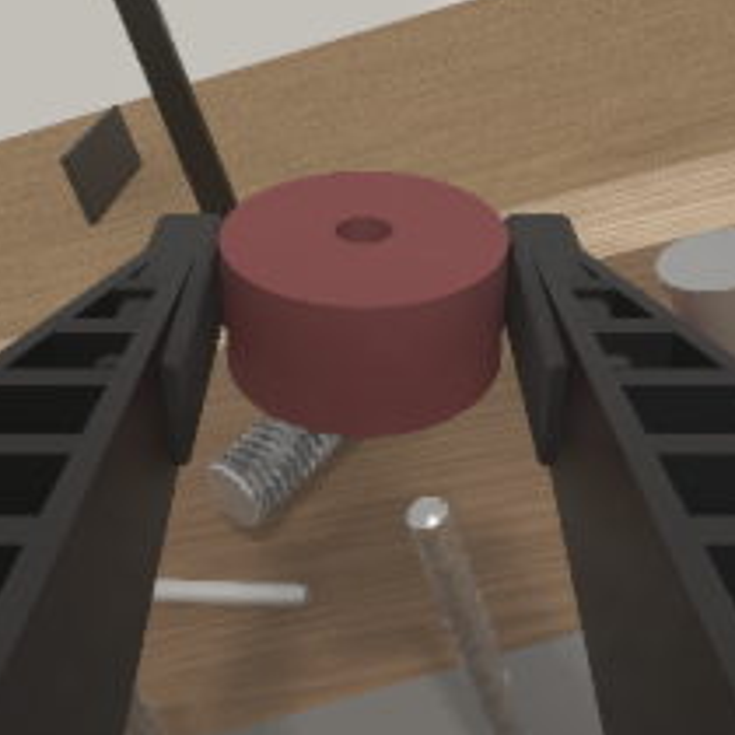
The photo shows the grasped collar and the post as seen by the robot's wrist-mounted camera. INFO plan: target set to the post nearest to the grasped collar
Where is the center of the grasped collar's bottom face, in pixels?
(364, 348)
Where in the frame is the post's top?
(425, 507)
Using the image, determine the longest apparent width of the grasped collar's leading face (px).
274
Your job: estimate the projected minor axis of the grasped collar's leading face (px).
159
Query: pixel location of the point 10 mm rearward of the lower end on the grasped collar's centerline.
(364, 283)
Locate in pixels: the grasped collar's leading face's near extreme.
(391, 437)
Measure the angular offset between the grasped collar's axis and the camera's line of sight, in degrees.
55
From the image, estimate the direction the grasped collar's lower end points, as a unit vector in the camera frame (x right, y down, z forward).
[0.00, 0.92, 0.39]
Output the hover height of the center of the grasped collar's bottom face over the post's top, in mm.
30.3
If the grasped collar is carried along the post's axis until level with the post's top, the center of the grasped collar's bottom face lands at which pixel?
(429, 525)
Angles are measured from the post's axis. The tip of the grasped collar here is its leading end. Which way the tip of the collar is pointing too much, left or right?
It points too much to the left.
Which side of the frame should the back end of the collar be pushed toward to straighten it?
Left
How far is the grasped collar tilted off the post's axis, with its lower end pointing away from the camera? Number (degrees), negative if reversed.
7
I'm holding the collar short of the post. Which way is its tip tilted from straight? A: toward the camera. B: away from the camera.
B
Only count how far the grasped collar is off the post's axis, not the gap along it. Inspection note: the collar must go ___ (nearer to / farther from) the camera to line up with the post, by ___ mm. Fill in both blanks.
Farther from, 3.9 mm
